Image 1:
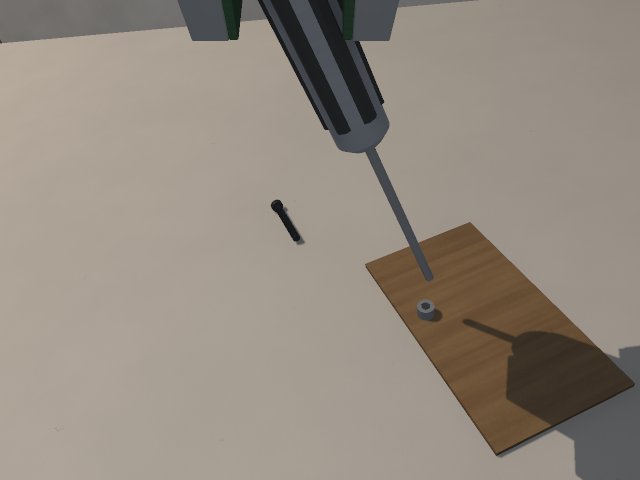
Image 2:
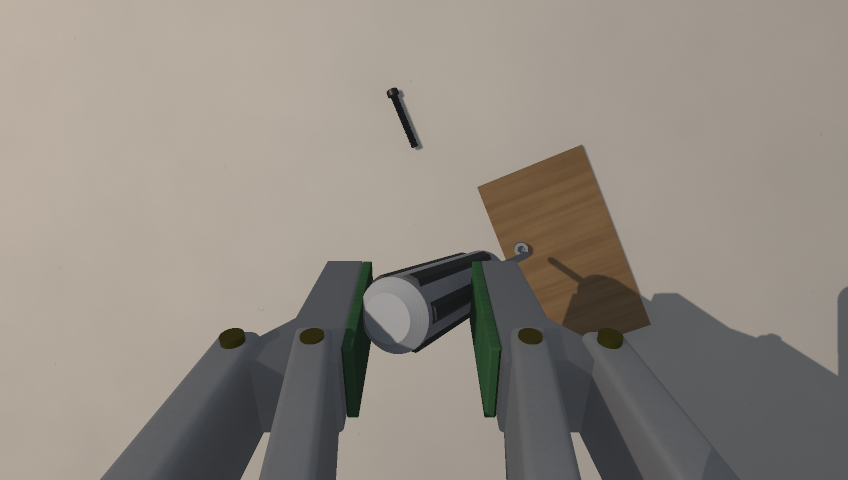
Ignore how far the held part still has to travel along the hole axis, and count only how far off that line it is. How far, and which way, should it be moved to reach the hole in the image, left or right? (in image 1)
2 mm left

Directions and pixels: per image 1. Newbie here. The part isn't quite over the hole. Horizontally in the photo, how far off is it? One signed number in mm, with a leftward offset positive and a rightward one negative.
-2 mm

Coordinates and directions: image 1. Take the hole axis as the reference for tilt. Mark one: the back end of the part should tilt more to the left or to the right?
right
